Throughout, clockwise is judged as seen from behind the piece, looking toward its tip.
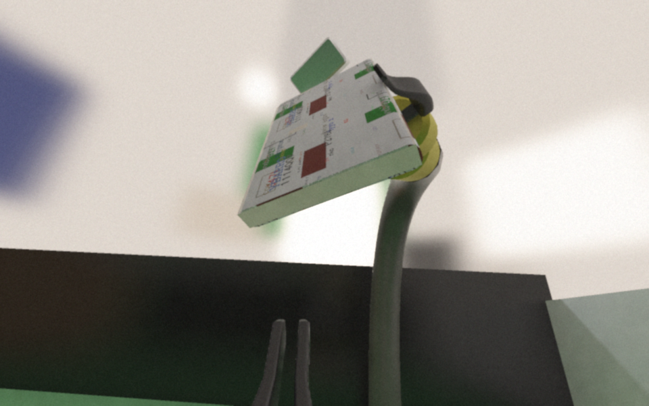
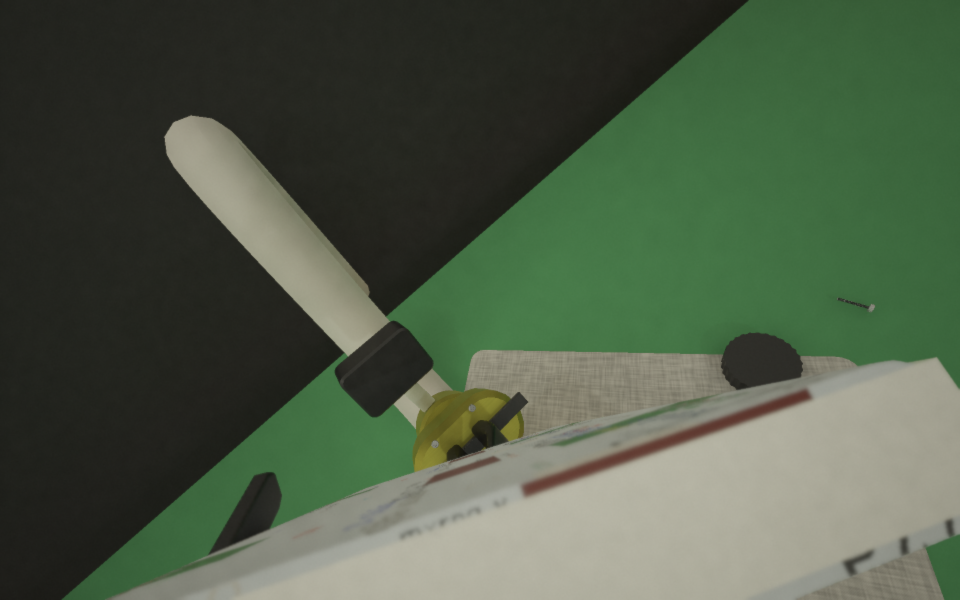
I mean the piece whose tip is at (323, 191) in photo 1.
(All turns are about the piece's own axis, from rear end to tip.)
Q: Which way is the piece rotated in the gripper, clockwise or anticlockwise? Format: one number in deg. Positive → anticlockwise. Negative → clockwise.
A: 17

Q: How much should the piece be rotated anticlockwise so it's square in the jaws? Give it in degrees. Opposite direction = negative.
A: -17

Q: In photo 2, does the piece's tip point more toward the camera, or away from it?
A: away
